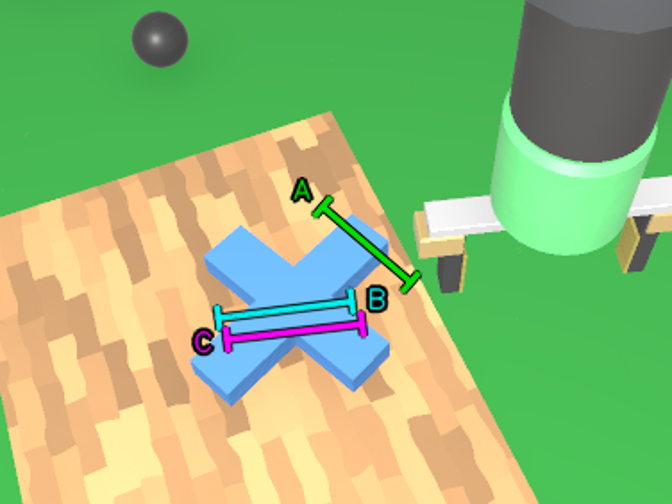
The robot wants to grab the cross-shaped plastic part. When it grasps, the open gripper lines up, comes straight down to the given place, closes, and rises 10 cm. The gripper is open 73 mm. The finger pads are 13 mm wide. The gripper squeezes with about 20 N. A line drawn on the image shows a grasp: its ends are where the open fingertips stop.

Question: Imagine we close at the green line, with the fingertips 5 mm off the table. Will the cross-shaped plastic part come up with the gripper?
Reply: Yes
